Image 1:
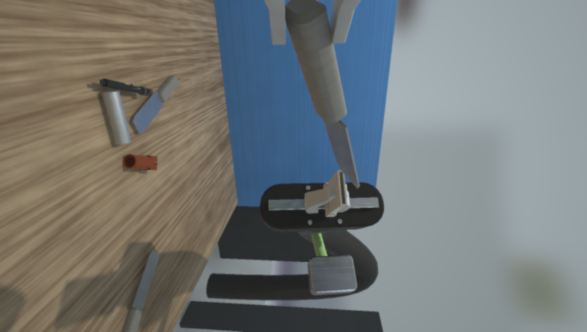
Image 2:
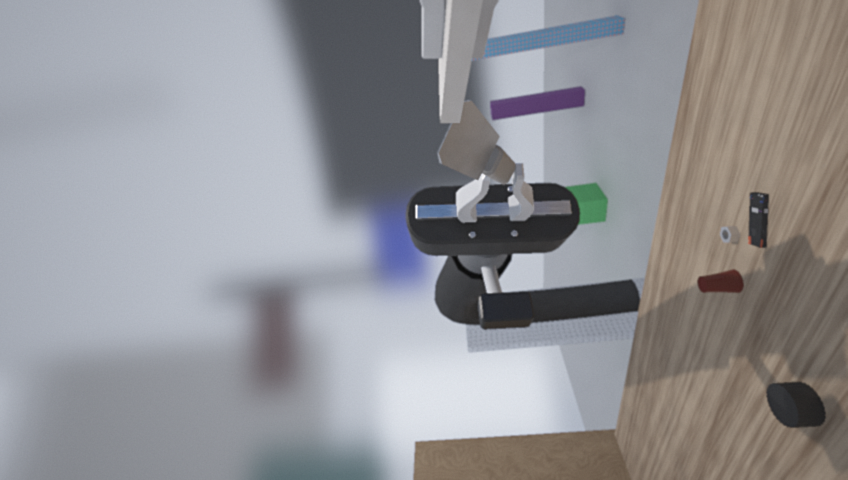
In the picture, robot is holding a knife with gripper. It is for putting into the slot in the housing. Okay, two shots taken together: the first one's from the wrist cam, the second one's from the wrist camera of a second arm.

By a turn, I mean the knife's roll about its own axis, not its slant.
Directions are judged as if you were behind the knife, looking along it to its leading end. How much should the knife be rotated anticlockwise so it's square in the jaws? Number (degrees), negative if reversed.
-28
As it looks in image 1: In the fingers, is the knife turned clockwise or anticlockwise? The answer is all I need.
anticlockwise
